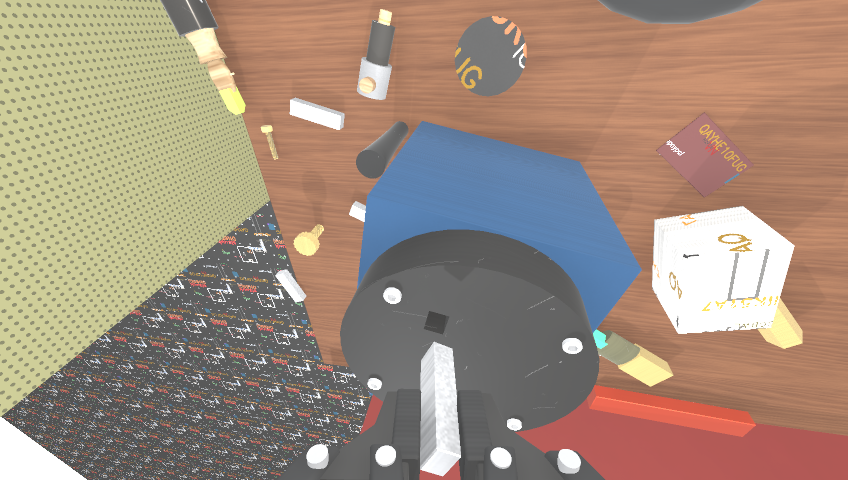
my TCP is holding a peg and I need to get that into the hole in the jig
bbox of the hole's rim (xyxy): [423, 310, 449, 334]
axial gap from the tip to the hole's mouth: 13.7 mm
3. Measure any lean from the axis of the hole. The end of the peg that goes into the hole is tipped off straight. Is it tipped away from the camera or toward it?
away
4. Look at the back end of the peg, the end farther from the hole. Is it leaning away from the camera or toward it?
Toward it
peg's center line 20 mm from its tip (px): [438, 405]
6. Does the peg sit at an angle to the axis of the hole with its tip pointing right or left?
left
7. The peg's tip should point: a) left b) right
b
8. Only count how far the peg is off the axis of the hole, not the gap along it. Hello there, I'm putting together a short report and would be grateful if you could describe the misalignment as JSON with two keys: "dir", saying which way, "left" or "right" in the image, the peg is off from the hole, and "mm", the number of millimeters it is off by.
{"dir": "right", "mm": 2.2}
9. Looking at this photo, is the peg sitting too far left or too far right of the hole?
It's sitting too far right.
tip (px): [436, 353]
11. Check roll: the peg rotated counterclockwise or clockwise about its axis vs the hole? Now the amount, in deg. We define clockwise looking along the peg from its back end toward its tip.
14 deg clockwise
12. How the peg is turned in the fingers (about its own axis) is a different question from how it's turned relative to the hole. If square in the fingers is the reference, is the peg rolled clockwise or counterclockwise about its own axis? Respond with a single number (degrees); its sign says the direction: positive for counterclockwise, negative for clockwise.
-25
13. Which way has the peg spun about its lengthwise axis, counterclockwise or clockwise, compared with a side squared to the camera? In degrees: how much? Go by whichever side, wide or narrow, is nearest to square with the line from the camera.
29 deg clockwise
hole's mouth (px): [436, 322]
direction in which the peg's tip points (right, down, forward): [0.01, -0.45, 0.89]
